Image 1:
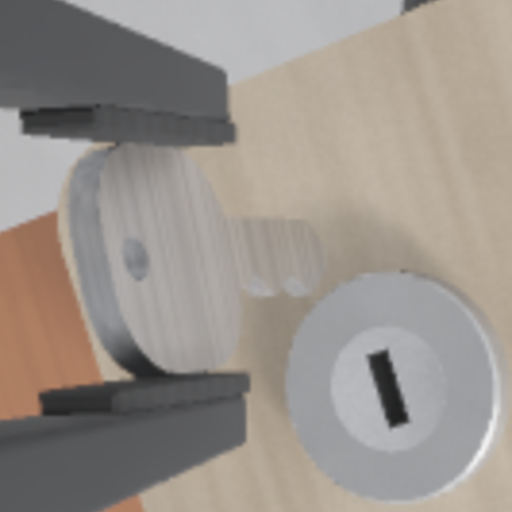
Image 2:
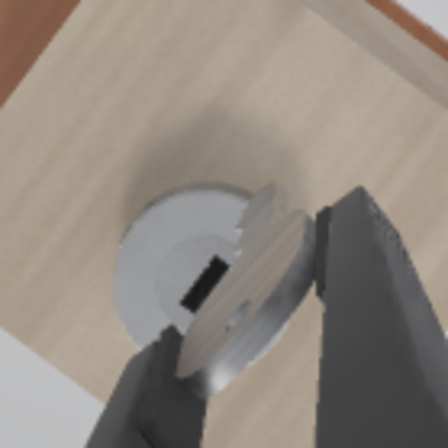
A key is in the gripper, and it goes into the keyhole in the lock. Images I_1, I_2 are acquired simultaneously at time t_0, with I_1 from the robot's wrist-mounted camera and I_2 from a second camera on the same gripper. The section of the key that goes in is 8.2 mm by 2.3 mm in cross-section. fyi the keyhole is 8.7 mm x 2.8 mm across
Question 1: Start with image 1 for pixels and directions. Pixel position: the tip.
(316, 258)
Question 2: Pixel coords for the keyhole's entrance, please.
(388, 389)
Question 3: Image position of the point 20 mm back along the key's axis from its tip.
(224, 259)
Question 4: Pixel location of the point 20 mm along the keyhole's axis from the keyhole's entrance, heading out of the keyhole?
(305, 405)
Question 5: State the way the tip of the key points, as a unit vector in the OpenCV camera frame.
[0.31, -0.12, 0.94]
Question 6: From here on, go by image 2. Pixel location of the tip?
(262, 199)
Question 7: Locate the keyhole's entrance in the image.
(204, 284)
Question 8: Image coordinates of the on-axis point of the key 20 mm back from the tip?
(256, 258)
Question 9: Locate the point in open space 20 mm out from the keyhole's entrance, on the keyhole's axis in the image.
(192, 351)
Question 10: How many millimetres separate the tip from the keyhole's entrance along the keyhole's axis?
5 mm
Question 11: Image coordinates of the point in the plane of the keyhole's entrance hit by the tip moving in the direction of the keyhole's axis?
(263, 188)
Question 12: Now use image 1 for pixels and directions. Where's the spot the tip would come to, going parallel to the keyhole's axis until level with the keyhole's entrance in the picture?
(335, 257)
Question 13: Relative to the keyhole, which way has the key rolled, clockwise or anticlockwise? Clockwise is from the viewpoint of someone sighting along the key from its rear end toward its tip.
Clockwise
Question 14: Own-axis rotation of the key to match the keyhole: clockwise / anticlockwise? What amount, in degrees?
7° anticlockwise
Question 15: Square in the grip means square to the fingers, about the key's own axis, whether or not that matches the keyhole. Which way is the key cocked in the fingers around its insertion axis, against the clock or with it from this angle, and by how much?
Against the clock, 10°
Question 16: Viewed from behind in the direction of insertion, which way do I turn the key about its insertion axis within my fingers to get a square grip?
Clockwise
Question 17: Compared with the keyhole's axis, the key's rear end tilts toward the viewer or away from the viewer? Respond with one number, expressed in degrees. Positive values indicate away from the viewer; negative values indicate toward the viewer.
0
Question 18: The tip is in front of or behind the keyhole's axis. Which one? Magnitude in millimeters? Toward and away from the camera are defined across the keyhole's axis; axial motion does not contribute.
5 mm behind
